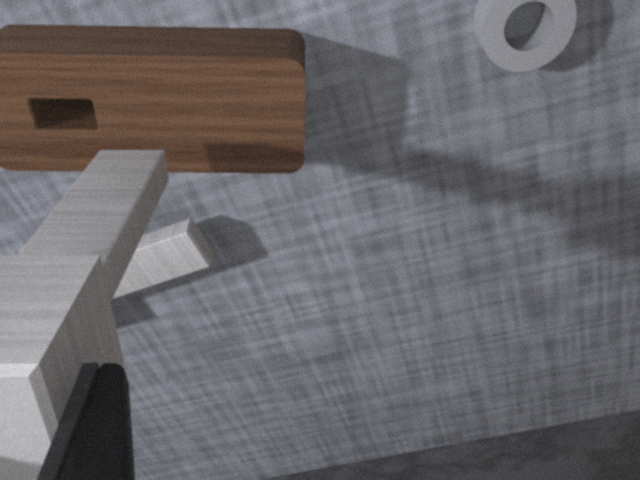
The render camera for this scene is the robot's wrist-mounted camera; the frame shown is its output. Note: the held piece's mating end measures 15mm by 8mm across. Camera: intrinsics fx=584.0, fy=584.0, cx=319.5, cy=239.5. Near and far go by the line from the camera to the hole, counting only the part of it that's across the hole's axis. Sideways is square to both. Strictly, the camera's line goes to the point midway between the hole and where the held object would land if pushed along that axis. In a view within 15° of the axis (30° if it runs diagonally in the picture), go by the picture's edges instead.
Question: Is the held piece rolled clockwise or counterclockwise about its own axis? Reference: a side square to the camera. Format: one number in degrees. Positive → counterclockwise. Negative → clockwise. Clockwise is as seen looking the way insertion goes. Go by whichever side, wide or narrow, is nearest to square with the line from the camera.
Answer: +36

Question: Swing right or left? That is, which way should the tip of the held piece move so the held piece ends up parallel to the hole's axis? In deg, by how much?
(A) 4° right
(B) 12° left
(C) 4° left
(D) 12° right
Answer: C

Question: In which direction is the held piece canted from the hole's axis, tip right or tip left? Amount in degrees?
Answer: 4° right

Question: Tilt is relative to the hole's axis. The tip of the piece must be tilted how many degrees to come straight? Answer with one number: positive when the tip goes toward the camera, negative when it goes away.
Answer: +5°
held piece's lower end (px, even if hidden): (135, 164)
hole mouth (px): (64, 115)
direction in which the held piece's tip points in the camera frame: [-0.02, -0.52, 0.86]
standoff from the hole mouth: 16.0 mm
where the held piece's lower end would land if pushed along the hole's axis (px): (150, 133)
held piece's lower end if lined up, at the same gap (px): (40, 145)
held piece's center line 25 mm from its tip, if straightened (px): (106, 227)
